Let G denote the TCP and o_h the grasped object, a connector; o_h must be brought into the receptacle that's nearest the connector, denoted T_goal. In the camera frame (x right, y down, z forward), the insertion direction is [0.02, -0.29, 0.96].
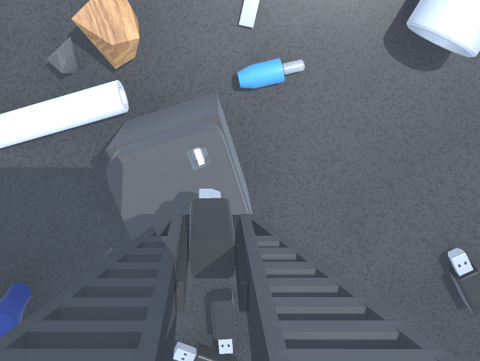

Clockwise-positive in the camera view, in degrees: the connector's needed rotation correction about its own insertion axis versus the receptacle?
-17.3°
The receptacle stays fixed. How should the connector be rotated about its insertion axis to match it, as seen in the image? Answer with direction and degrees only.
counterclockwise 17.3 degrees
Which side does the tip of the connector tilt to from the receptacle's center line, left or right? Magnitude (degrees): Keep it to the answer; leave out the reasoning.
1.2 deg left
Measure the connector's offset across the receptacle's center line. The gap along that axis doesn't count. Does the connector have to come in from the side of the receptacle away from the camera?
Yes
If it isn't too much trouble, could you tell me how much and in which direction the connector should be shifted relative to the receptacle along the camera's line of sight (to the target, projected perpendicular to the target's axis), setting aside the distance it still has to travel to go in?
7.6 mm toward the camera
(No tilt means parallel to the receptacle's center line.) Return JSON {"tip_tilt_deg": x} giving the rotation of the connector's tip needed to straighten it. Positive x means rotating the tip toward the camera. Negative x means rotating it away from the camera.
{"tip_tilt_deg": -3.4}
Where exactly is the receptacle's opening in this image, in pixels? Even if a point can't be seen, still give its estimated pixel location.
(199, 157)
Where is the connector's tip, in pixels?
(209, 198)
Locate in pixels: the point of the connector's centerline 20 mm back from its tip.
(211, 227)
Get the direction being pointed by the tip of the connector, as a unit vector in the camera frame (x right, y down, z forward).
[0.00, -0.34, 0.94]
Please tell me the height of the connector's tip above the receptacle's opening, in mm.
22.4
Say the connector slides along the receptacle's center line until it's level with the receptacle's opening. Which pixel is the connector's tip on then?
(209, 176)
